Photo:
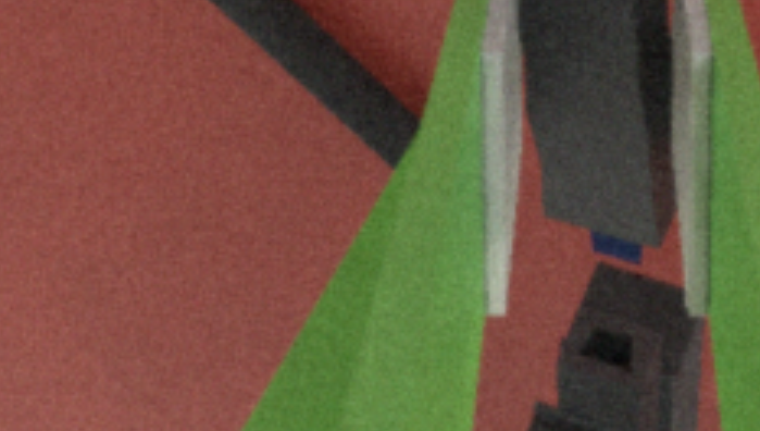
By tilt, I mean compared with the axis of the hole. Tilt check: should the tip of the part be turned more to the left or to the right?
left
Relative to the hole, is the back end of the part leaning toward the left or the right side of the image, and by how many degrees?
Toward the left side, 5 degrees
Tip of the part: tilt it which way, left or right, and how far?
5° to the left
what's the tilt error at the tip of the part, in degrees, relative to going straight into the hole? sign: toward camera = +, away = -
+2°
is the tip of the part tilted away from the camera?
no
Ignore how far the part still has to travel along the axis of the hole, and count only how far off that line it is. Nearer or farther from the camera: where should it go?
farther
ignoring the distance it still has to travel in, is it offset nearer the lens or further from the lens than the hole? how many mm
nearer the lens, 1.1 mm
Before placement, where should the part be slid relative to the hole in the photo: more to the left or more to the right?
It should be slid more to the left.
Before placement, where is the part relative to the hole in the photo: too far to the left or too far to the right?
It's too far to the right.
